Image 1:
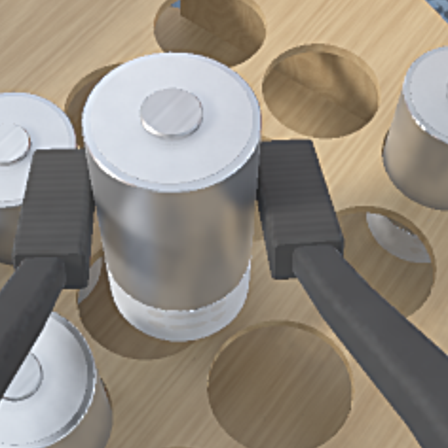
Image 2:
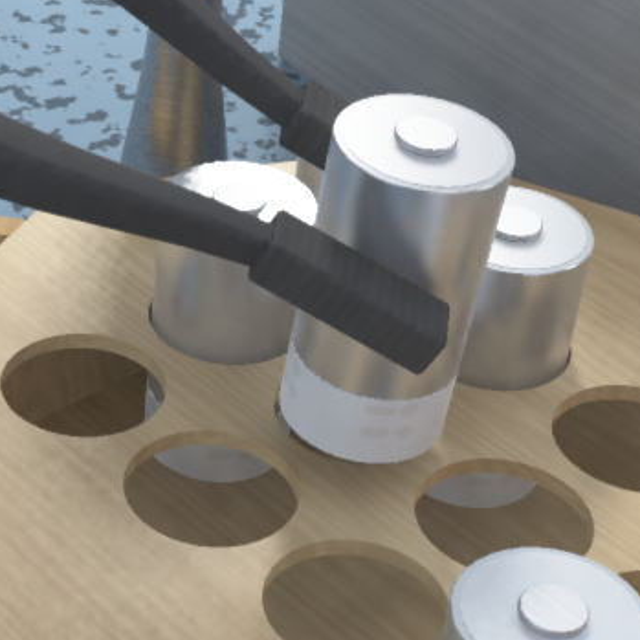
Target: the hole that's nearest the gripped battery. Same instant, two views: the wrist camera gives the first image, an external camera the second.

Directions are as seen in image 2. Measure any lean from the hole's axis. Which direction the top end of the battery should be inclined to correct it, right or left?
It should be inclined to the left.
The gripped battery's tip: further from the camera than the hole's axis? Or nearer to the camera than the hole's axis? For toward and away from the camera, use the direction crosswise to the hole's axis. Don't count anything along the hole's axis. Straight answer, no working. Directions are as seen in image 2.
Nearer
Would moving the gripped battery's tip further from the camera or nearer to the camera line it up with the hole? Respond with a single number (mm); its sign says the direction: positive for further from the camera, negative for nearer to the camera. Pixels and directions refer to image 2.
7
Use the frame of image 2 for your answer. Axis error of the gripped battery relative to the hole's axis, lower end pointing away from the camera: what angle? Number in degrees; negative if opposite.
0
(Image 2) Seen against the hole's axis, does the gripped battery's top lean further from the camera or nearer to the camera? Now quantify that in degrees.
0°
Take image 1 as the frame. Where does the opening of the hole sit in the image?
(145, 294)
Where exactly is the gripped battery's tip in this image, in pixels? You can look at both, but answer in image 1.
(179, 280)
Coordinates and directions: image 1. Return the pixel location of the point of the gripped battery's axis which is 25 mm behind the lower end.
(176, 209)
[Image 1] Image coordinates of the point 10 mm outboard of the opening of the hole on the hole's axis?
(142, 273)
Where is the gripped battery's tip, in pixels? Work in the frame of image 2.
(360, 410)
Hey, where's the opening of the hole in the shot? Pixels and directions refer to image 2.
(357, 410)
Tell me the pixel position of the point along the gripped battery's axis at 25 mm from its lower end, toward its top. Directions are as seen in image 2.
(390, 282)
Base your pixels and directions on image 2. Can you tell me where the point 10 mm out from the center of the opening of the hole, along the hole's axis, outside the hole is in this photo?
(365, 361)
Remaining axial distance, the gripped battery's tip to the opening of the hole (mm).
5 mm
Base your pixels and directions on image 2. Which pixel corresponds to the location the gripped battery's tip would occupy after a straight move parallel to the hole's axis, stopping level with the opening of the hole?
(356, 436)
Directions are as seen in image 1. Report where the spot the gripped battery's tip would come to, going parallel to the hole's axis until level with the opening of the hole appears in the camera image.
(180, 291)
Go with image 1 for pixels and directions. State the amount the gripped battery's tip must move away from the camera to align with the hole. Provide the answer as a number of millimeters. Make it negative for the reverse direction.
0
